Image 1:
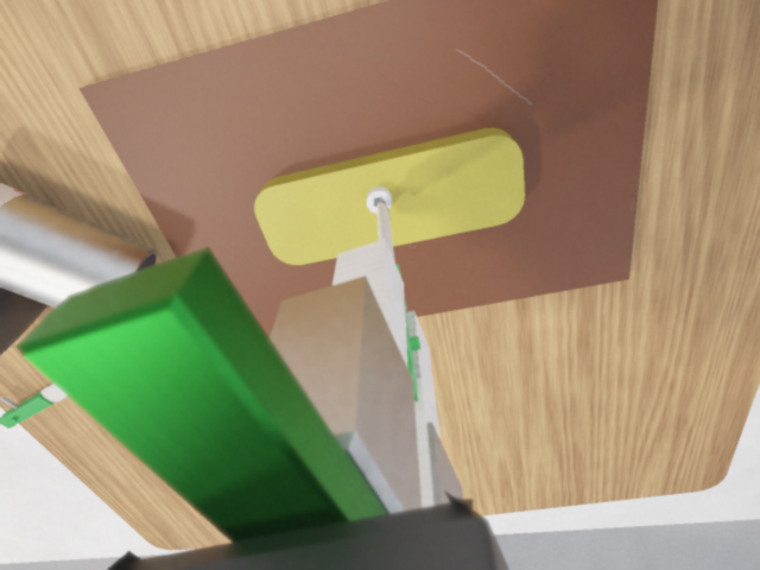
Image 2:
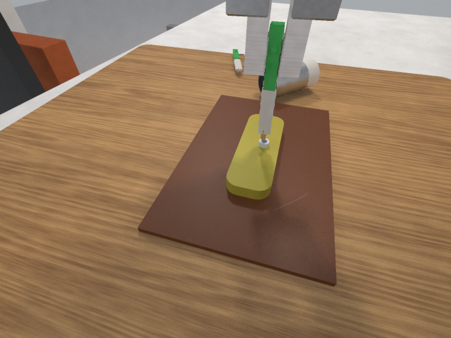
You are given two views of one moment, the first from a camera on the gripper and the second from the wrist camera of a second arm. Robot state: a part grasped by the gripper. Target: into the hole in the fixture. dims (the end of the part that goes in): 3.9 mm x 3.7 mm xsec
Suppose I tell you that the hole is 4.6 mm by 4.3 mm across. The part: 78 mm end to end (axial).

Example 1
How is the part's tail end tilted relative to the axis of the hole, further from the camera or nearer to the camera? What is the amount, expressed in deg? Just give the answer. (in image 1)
0 degrees
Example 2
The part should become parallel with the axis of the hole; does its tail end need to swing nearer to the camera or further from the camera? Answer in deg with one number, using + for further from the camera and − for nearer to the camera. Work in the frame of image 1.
0
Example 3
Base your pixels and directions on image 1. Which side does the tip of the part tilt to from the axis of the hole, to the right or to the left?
left
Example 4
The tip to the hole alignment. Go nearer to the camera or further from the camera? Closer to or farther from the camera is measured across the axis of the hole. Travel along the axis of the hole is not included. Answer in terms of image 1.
nearer
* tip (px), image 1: [382, 208]
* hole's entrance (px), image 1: [379, 202]
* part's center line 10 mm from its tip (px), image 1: [383, 221]
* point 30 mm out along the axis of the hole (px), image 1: [378, 246]
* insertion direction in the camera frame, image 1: [0.01, -0.56, 0.83]
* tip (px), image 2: [263, 138]
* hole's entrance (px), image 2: [264, 141]
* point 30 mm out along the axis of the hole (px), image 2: [269, 106]
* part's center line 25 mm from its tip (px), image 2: [266, 110]
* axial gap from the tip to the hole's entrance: 3 mm
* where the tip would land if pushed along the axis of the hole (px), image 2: [262, 141]
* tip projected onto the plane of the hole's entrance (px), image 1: [382, 204]
